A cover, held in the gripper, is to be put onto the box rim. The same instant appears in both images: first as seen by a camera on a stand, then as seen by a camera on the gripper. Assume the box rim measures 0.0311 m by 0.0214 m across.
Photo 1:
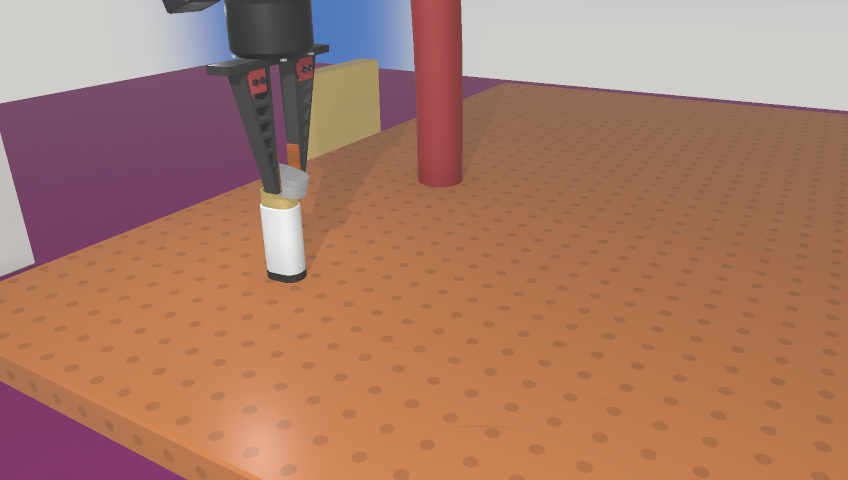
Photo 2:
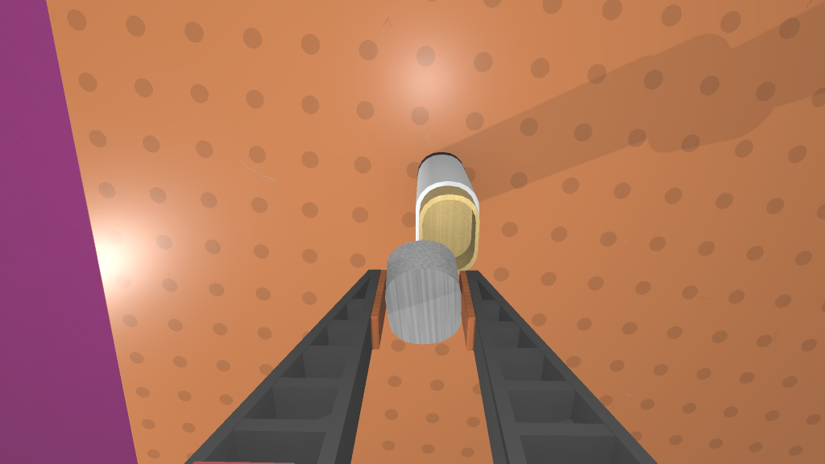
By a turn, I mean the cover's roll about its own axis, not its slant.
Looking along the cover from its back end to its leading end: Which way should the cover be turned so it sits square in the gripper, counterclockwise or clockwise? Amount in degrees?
Clockwise, 3.8°
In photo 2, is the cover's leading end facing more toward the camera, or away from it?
Away
